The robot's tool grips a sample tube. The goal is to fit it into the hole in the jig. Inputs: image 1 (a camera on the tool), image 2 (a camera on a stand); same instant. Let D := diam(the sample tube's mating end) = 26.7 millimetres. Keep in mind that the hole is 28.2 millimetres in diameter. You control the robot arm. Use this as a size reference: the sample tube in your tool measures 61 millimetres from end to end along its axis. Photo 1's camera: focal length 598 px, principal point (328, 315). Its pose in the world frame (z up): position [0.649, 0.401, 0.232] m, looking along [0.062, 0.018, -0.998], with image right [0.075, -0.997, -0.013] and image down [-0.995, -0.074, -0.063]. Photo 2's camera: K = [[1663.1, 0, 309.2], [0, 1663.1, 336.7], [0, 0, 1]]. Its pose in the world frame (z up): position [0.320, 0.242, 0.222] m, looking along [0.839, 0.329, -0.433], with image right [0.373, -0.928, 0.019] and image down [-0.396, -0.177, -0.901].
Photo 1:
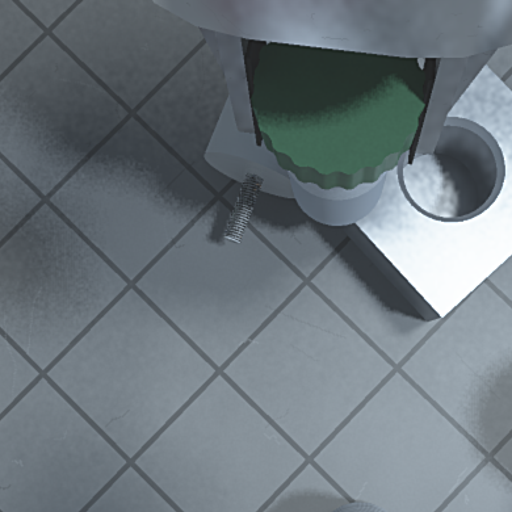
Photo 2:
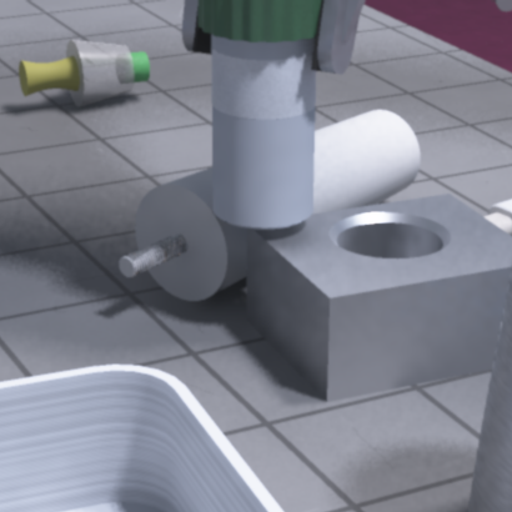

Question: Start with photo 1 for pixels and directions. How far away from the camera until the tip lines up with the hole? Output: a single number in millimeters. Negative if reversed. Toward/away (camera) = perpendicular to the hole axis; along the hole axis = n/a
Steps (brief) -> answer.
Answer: Photo 1: tip at (337, 181), hole at (451, 169)
Photo 2: tip at (263, 212), hole at (390, 234)
Let g be the gap along the axis, d the offset away from photo 1's camera, and s the offset to the right in photo 1
s ≈ -30.7 mm
In photo 1 it looks -19.3 mm out along the axis: 0.34 g + 0.91 d + 0.22 s = -19.3
In photo 2 it looks 4.6 mm out along the axis: 0.93 g + 0.32 d - 0.2 s = 4.6
Solving: g = 3.5 mm, d = -15.1 mm
=> 15.1

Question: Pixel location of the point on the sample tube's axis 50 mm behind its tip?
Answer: (338, 112)

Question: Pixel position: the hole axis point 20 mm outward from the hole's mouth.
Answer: (465, 146)

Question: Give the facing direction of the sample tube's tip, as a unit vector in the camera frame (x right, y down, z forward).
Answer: [0.01, 0.06, 1.00]

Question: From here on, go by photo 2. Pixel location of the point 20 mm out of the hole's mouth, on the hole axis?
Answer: (393, 163)

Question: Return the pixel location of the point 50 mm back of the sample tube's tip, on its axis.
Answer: (264, 27)

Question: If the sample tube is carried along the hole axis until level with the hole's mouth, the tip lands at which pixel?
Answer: (262, 224)

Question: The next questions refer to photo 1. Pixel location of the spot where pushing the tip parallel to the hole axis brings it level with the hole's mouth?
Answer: (337, 184)
